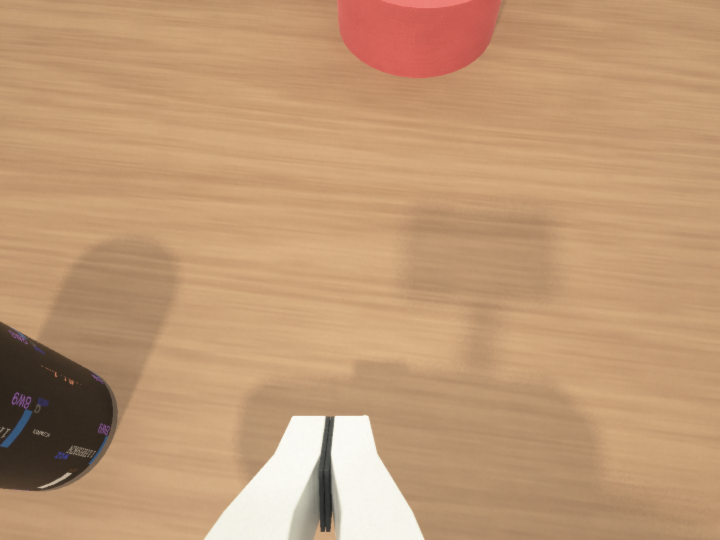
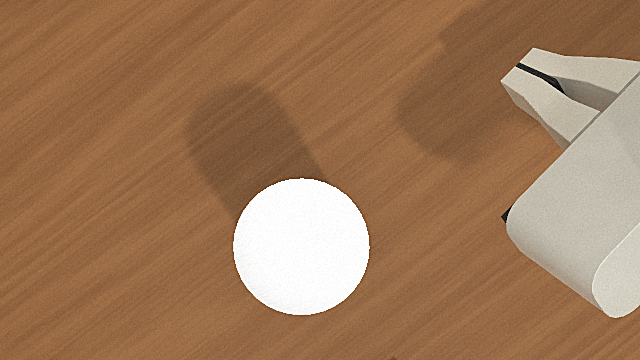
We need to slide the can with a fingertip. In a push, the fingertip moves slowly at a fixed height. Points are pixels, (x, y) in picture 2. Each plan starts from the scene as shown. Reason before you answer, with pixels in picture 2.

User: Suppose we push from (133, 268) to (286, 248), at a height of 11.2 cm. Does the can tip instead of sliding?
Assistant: Center of mass: (304, 243)
The push is 11.2 cm up, and the edge of the base is 2.6 cm past the center of mass.
Tipping takes table friction over about 0.2, and most tables have more.
Answer: Yes

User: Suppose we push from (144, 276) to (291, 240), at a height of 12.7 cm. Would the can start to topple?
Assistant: Center of mass: (304, 243)
The push is 12.7 cm up, and the edge of the base is 2.6 cm past the center of mass.
Tipping takes table friction over about 0.2, and most tables have more.
Answer: Yes
